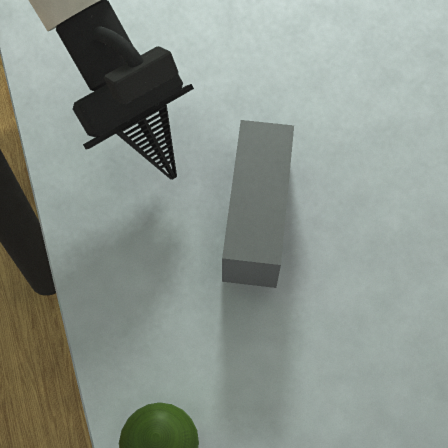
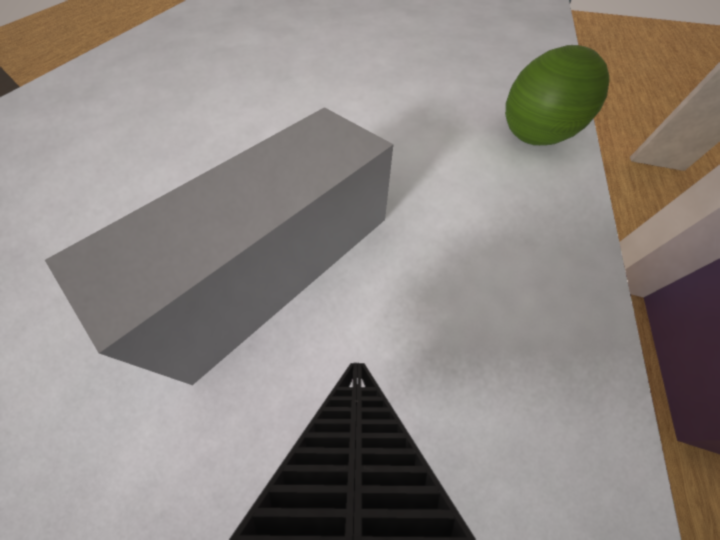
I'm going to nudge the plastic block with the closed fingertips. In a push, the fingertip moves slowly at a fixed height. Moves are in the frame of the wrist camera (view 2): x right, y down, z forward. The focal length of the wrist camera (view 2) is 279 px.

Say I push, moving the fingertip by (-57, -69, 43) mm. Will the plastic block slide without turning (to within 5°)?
Yes.

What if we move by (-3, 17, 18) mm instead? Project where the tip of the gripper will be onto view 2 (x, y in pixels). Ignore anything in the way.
(352, 390)
